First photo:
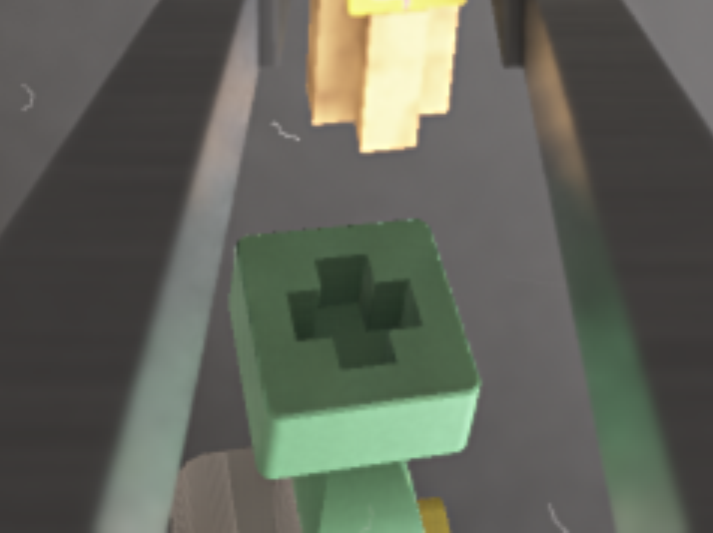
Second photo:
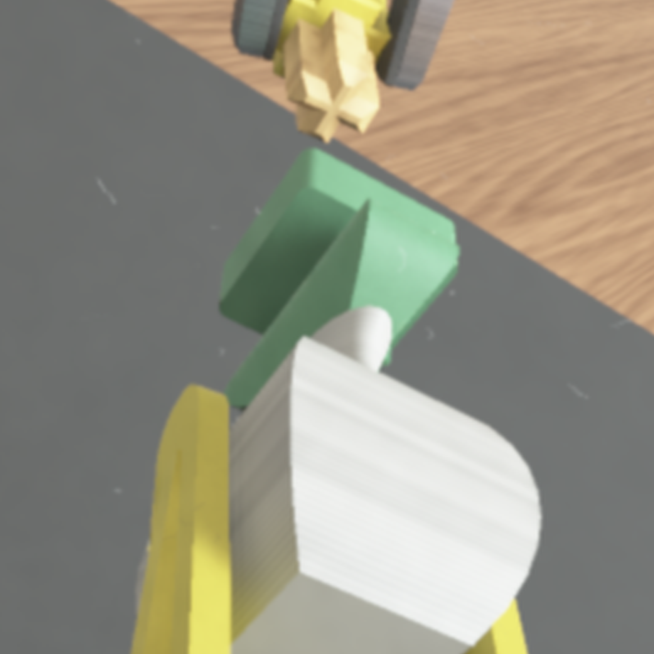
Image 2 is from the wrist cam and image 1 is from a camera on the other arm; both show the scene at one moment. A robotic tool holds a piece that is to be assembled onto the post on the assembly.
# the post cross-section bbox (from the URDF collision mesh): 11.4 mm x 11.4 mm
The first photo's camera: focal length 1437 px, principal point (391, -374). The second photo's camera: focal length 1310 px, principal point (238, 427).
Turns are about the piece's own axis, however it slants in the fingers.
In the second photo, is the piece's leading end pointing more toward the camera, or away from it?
Away
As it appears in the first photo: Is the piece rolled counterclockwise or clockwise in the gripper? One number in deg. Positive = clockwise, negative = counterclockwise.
-3
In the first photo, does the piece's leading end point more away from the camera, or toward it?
Toward
